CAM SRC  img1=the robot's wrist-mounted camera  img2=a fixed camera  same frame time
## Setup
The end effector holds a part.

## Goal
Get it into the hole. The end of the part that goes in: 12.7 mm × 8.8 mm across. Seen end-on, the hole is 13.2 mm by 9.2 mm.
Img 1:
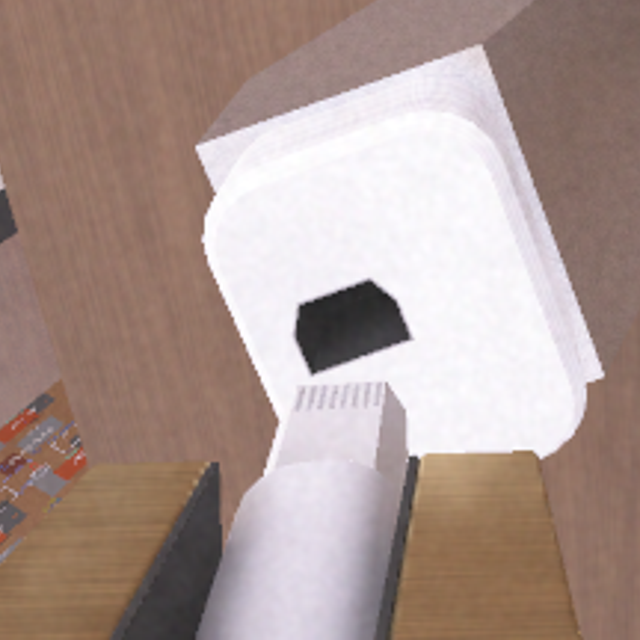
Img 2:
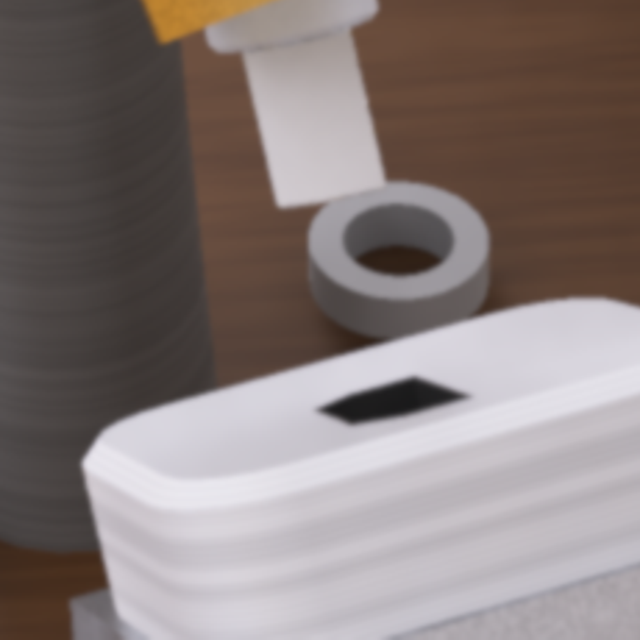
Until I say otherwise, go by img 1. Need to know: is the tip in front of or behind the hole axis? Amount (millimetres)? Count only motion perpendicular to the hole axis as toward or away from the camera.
1.1 mm in front
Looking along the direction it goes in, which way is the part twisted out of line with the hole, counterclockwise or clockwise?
It's twisted 18° clockwise out of line.
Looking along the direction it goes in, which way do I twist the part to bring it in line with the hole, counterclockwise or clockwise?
Twist it 18° counterclockwise.
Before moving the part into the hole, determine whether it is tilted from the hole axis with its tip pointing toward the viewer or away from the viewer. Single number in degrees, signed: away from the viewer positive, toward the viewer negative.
0
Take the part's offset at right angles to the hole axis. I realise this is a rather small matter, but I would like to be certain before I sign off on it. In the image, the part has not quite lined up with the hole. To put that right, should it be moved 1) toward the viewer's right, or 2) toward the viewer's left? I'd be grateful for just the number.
2
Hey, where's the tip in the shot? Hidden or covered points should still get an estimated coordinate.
(344, 420)
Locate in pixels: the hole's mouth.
(348, 324)
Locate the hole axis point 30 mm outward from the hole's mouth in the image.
(302, 526)
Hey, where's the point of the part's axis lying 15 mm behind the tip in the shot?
(320, 544)
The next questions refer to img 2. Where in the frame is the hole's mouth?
(388, 402)
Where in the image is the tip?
(331, 189)
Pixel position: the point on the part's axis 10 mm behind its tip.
(303, 70)
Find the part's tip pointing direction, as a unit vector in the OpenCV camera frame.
[0.23, 0.97, 0.03]
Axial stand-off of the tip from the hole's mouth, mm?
17.6 mm
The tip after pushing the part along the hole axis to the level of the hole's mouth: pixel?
(380, 398)
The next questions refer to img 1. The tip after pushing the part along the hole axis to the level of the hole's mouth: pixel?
(364, 319)
